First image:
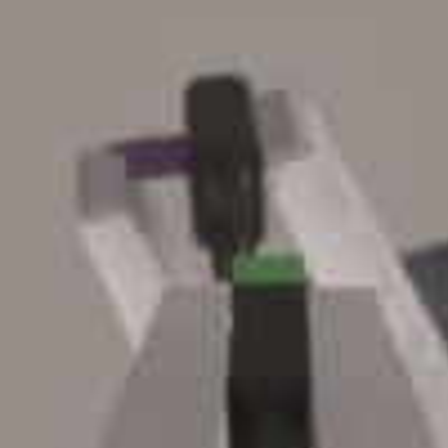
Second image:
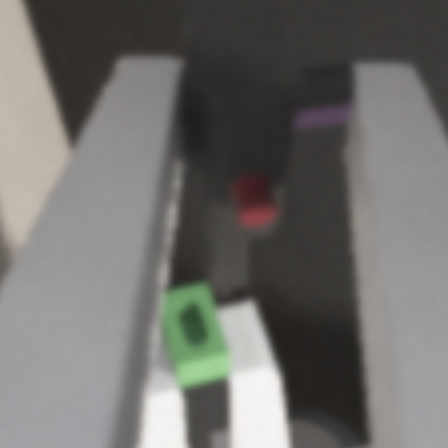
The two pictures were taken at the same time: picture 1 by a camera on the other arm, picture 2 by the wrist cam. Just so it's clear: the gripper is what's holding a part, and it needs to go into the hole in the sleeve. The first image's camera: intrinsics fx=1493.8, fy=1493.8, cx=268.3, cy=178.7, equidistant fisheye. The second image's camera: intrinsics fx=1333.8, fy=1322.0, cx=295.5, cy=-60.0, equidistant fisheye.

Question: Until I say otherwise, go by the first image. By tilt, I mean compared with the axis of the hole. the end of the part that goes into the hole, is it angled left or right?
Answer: right

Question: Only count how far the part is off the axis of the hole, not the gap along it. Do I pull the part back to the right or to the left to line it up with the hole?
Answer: right

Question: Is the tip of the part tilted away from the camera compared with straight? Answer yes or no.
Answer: yes

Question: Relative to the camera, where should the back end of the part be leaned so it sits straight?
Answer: Away from the camera
